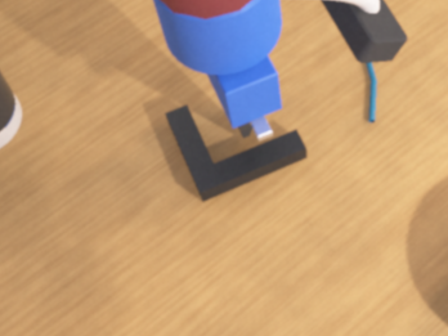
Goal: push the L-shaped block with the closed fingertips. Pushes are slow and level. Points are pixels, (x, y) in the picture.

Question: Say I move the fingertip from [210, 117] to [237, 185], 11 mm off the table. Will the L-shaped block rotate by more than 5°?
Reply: No

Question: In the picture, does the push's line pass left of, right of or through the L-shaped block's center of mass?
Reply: Through it

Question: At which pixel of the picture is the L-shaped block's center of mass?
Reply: [226, 156]
